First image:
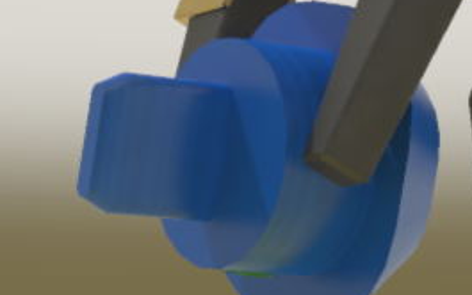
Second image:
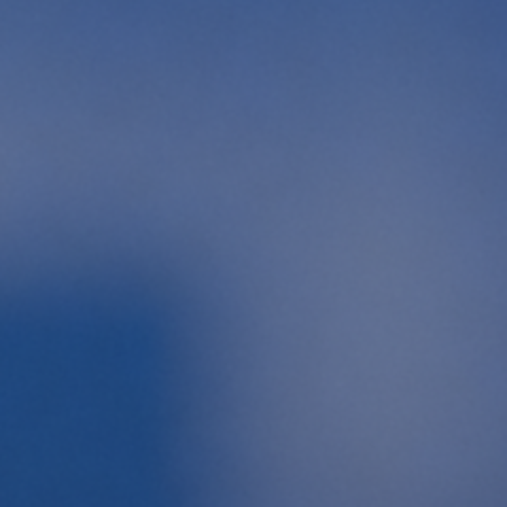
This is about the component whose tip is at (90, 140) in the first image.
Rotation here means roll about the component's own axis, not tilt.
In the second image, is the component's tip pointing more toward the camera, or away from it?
Away
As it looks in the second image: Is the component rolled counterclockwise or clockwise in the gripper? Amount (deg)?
15 degrees counterclockwise
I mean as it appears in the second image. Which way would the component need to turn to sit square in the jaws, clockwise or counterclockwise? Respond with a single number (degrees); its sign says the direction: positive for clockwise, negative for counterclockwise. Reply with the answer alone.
15
